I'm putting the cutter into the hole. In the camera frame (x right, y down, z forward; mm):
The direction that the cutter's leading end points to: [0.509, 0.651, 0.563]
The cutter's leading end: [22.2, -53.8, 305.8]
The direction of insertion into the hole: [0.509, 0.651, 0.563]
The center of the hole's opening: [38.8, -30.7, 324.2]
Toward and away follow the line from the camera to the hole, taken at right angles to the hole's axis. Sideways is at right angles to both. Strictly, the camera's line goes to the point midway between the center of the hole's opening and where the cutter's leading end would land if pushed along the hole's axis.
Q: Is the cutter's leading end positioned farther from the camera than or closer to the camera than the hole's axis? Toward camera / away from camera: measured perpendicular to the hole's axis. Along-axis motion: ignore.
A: farther
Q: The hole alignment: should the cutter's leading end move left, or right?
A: left
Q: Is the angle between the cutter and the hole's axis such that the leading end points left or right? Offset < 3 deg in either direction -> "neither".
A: neither
